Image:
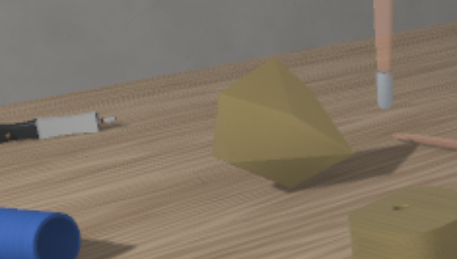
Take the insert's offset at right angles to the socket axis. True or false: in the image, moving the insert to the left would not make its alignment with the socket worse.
False

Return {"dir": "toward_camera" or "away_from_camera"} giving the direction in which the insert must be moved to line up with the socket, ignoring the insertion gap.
{"dir": "toward_camera"}

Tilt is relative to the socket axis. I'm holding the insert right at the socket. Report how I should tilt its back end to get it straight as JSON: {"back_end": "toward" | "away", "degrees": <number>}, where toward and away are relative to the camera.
{"back_end": "away", "degrees": 9}

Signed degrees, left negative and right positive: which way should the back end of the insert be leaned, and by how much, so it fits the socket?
-5°

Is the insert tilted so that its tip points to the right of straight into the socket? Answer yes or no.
no
